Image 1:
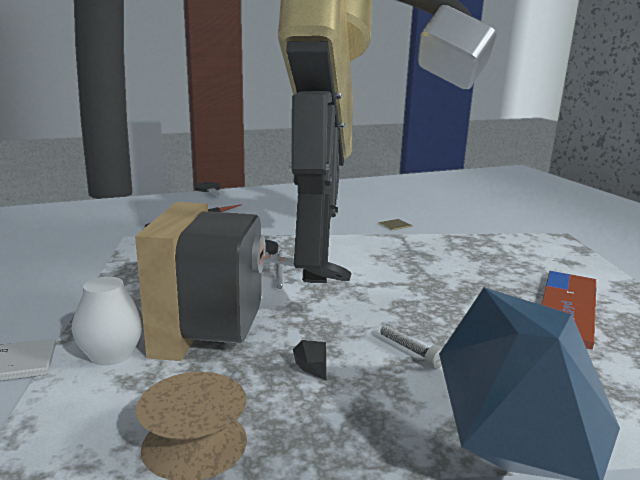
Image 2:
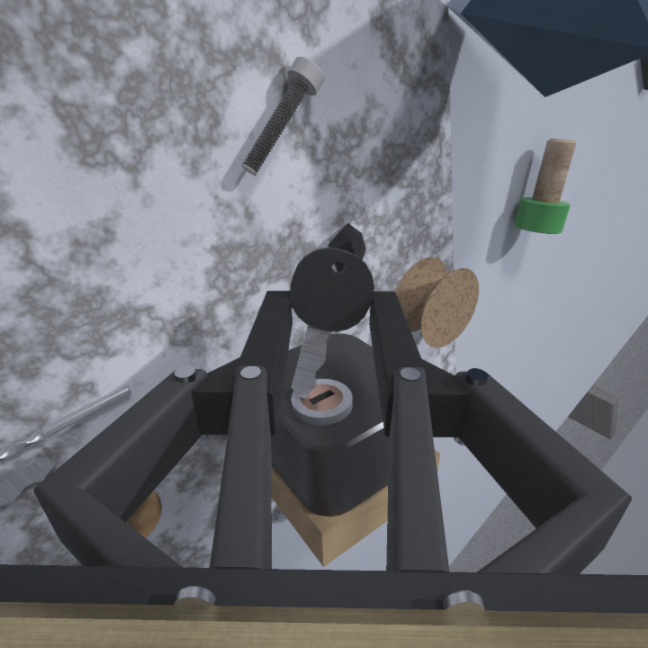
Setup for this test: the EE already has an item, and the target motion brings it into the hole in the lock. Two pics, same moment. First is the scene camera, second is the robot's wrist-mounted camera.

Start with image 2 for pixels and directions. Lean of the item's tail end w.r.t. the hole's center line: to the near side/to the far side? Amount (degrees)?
Far side, 11°
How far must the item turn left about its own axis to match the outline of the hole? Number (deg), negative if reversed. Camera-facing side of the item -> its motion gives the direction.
-37
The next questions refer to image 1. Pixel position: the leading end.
[265, 256]
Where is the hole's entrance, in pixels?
[261, 253]
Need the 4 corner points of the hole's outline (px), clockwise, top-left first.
[263, 248], [263, 253], [259, 259], [259, 254]
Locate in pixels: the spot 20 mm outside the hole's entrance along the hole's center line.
[297, 256]
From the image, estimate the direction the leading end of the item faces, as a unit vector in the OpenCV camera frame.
[-0.90, -0.17, 0.41]
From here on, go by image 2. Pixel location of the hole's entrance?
[321, 397]
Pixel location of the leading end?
[301, 395]
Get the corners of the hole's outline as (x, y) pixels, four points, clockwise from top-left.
[308, 400], [329, 389], [335, 394], [313, 404]
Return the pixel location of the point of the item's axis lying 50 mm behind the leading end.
[341, 254]
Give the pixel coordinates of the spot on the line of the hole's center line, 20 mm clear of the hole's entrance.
[319, 347]
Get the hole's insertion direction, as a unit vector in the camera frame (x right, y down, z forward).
[0.03, 0.87, 0.48]
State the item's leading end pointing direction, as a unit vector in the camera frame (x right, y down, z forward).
[-0.26, 0.92, 0.29]
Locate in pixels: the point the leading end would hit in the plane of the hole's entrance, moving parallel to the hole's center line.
[301, 397]
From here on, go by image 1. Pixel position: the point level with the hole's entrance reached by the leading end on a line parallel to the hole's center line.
[263, 256]
